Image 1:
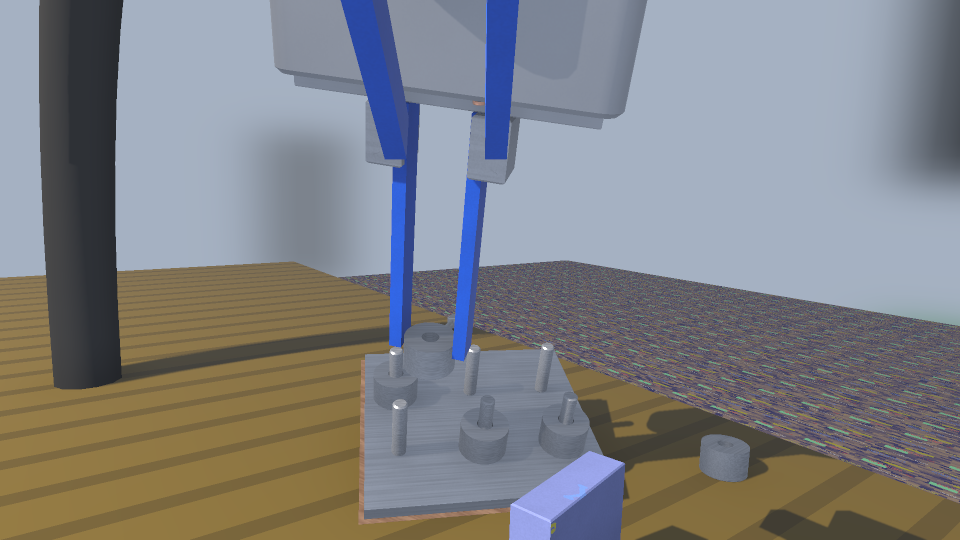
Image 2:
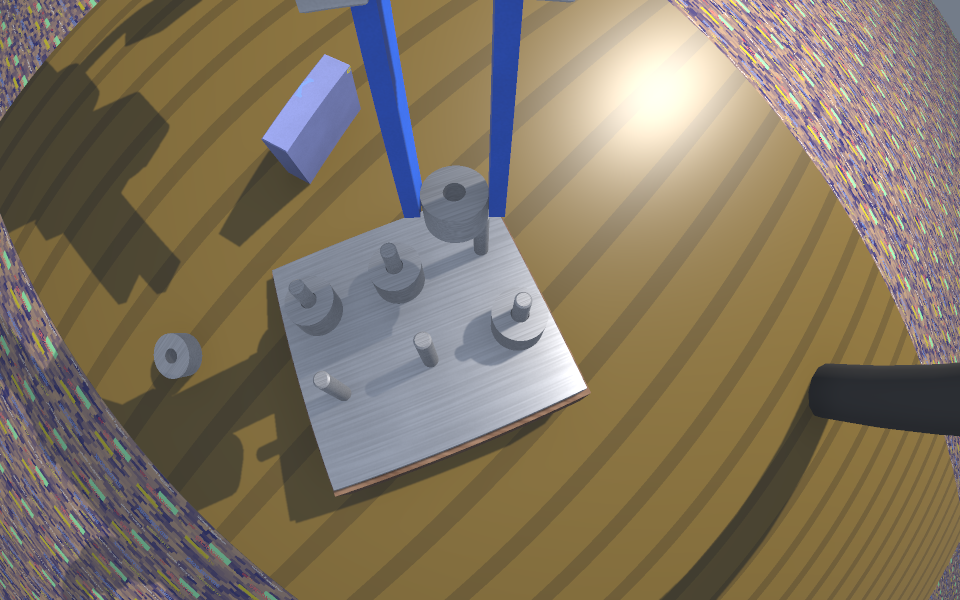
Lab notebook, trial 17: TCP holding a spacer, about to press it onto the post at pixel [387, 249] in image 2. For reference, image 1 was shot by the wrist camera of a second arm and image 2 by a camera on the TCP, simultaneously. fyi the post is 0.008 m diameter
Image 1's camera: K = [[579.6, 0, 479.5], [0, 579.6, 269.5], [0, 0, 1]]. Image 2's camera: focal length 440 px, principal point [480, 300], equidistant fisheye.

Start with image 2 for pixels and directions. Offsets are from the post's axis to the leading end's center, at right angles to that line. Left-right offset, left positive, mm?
-33 mm

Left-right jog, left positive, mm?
33 mm

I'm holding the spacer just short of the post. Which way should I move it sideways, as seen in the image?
Left.
